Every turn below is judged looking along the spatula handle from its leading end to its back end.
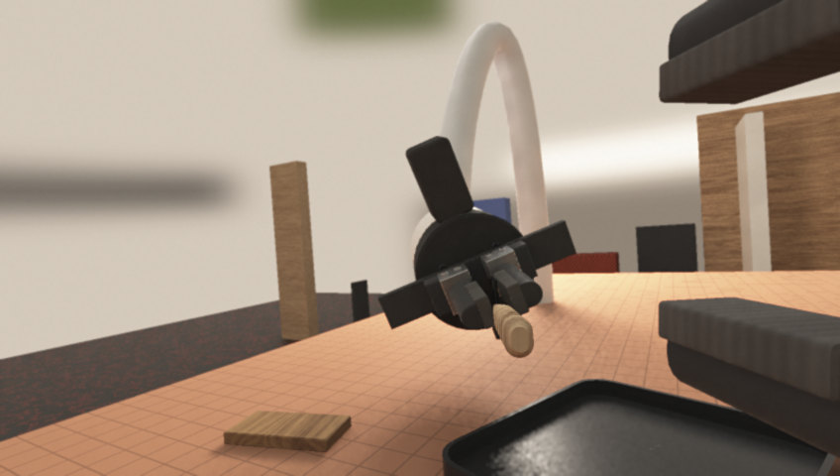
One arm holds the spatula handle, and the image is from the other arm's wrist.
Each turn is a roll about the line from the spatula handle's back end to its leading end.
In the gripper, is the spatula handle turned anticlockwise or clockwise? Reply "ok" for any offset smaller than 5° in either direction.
Clockwise
